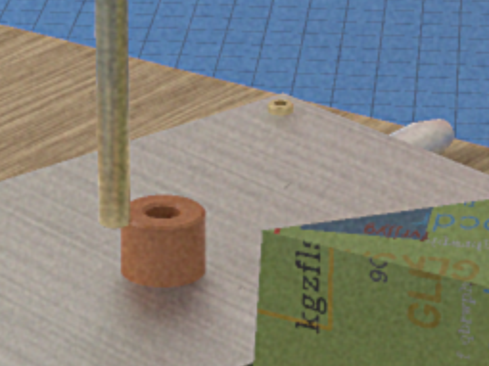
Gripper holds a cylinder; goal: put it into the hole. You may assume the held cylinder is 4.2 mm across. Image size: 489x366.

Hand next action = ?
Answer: Shift the cylinder 6.3 mm right and 7.3 mm away from the camera. Then push it straight in.

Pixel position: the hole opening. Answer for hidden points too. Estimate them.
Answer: [163, 210]

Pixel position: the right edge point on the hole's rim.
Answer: [181, 209]

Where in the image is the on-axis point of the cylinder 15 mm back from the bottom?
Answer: [113, 115]

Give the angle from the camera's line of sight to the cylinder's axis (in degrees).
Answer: 67

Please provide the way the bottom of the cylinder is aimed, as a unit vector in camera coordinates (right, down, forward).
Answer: [-0.01, 0.91, 0.40]

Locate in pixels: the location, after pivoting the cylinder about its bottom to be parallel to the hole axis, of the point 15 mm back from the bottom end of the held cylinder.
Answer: [113, 115]

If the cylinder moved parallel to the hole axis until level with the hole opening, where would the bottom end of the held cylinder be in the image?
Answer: [115, 232]
